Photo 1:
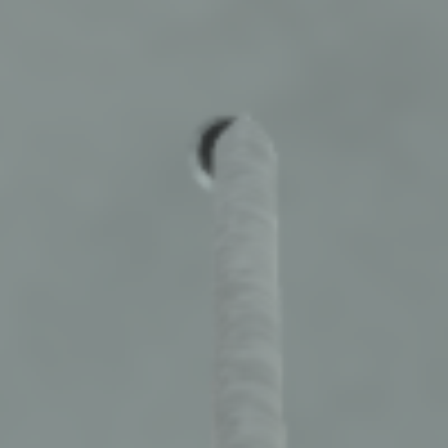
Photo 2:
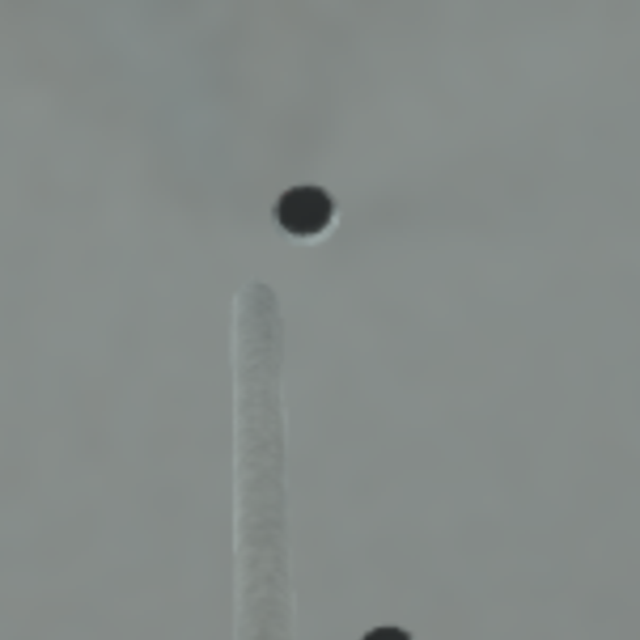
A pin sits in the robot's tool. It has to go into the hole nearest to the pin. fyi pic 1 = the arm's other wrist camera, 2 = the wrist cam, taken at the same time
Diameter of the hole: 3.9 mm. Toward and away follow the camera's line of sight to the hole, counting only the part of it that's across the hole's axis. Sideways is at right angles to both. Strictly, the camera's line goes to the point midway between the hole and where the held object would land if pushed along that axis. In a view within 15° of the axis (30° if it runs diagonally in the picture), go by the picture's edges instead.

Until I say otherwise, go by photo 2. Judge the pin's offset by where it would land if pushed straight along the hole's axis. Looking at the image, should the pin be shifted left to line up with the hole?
No
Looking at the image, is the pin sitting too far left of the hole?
Yes
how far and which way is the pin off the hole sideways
4.1 mm left
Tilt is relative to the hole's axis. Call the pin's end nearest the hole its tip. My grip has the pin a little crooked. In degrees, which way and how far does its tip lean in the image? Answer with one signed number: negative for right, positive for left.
-2°
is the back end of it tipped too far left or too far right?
left
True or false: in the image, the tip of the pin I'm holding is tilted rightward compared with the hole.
True
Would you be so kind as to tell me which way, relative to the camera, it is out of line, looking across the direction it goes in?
Away from the camera
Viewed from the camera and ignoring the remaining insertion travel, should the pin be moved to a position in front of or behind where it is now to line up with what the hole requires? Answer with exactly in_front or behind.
in_front
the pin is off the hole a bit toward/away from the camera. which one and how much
away, 1.4 mm
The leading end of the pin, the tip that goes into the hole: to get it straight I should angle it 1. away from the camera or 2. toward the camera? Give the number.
2
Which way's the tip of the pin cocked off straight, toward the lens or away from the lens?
Away
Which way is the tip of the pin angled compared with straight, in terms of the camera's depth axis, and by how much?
Away from the camera, 11°
